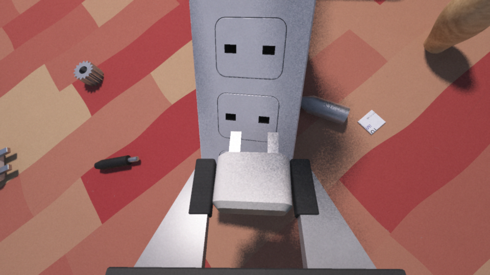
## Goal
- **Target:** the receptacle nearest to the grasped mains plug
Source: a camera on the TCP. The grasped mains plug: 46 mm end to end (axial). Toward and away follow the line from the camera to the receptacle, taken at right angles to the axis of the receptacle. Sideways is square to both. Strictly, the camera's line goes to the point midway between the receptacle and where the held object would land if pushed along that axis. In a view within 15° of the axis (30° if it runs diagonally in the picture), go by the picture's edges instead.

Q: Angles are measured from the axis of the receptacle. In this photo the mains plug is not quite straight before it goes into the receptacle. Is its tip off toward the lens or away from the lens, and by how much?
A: Toward the lens, 31.1°
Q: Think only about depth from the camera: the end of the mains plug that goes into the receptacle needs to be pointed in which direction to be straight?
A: Away from the camera
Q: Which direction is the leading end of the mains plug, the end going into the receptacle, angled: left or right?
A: left
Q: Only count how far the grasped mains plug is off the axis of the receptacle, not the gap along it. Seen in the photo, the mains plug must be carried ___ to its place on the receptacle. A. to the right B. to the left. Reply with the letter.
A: B
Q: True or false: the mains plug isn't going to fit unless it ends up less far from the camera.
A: True
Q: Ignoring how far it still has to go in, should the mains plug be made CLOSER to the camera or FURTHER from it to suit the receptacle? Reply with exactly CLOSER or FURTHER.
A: CLOSER
